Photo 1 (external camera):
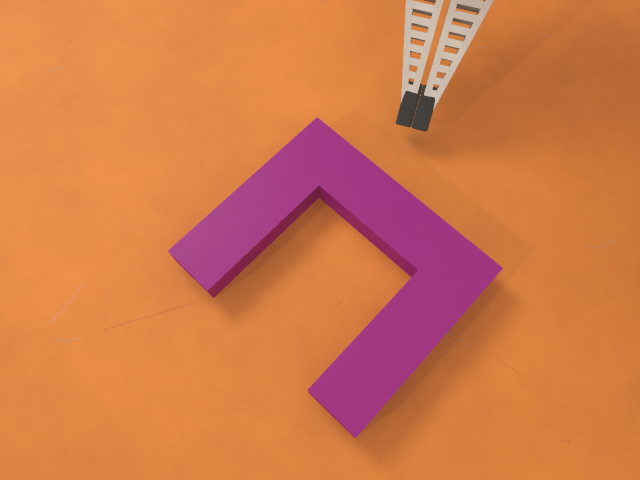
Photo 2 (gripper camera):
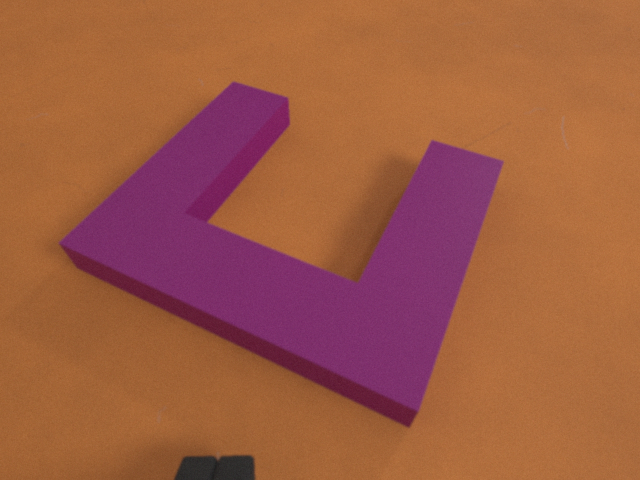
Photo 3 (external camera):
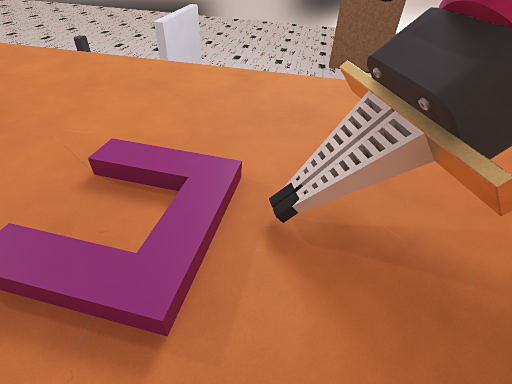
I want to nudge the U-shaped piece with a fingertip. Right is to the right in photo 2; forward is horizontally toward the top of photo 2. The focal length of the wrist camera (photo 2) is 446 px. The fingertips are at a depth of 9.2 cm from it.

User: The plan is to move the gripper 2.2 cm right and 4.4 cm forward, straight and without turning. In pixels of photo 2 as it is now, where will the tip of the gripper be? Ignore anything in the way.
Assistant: [326, 287]

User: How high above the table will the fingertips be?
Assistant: 0.8 cm

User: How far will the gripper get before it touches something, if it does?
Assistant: About 2.3 cm

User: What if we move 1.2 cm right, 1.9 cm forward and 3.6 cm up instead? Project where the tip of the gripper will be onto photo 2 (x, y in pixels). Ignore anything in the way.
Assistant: [269, 300]

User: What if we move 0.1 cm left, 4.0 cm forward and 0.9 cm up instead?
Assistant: [232, 283]
